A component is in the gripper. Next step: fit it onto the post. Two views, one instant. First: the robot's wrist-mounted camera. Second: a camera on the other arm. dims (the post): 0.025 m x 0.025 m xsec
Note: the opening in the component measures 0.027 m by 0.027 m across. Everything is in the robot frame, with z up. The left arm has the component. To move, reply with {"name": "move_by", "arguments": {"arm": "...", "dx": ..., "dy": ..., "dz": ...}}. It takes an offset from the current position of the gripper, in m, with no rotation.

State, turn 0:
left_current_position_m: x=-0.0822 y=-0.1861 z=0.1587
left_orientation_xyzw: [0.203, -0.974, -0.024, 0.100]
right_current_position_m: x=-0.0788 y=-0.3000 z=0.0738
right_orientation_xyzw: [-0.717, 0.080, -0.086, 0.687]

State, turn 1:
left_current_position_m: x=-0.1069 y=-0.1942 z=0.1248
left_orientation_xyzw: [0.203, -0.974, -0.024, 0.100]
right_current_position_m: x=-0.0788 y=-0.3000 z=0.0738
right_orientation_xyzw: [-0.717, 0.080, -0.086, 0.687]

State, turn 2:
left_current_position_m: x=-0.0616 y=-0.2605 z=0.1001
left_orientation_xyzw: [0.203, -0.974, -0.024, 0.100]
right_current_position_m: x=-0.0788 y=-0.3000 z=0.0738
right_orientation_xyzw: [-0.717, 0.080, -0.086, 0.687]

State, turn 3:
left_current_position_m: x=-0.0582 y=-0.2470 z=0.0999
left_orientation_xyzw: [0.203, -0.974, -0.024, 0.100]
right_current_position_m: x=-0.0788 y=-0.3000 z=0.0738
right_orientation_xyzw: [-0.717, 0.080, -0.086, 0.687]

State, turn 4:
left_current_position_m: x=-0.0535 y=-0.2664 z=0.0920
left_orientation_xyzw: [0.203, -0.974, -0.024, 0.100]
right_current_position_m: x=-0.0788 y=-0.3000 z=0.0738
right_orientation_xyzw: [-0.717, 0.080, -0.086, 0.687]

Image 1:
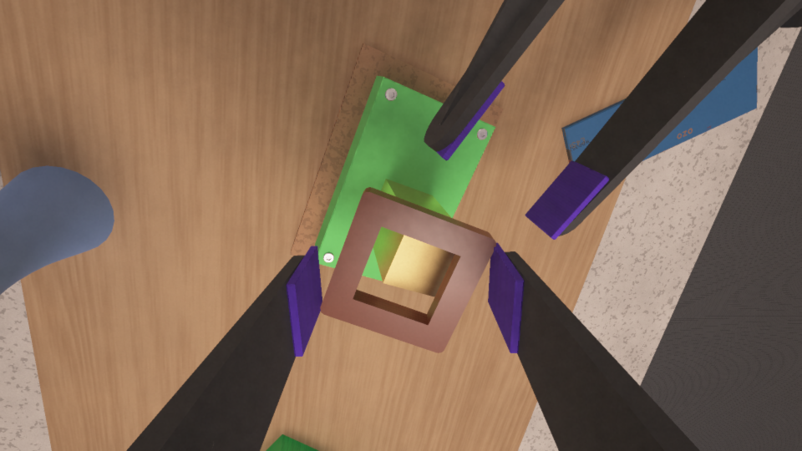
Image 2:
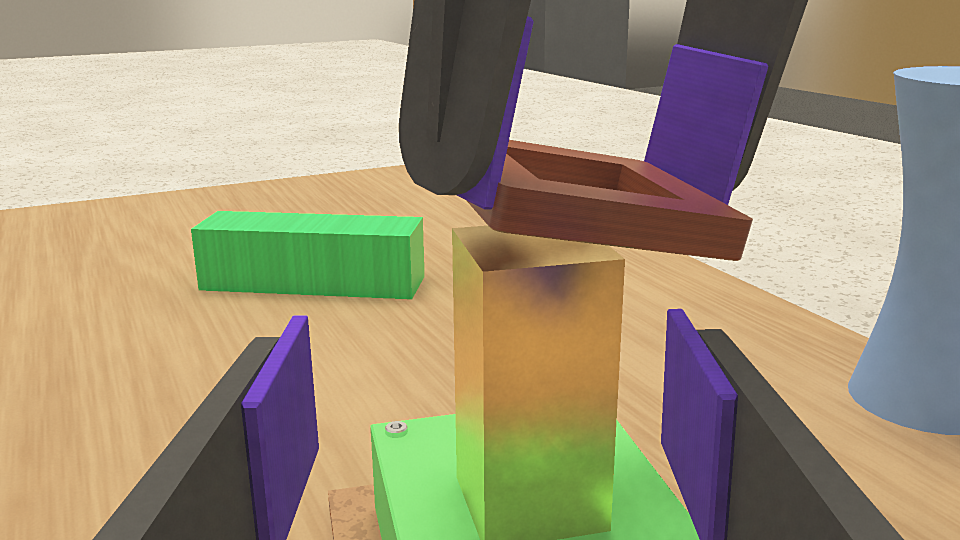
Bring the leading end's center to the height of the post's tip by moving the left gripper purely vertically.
{"name": "move_by", "arguments": {"arm": "left", "dx": 0.0000, "dy": 0.0000, "dz": -0.0049}}
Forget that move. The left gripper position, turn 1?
x=-0.1069 y=-0.1942 z=0.1248
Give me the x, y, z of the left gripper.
x=-0.0535 y=-0.2664 z=0.0920
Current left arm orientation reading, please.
[0.203, -0.974, -0.024, 0.100]
